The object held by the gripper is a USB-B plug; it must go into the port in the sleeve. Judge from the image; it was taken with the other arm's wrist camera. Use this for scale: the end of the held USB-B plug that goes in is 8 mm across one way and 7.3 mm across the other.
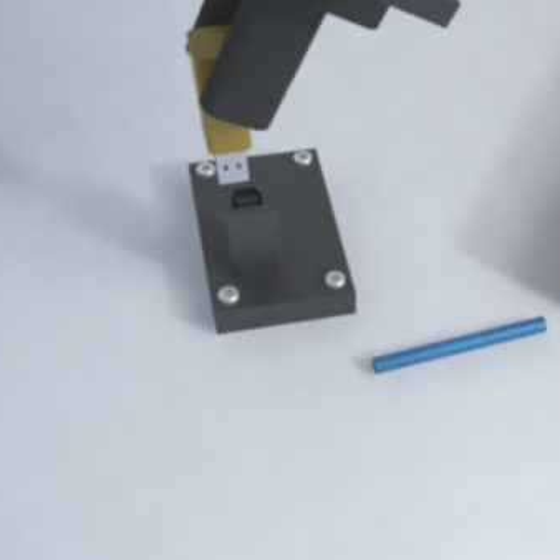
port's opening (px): [246, 197]
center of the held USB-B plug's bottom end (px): [232, 174]
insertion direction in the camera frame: [-0.06, 0.54, 0.84]
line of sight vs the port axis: 48°
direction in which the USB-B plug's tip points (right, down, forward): [-0.06, 0.54, 0.84]
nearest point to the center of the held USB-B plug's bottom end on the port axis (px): [243, 173]
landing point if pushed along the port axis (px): [236, 198]

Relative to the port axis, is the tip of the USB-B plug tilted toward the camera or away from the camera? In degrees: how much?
0°
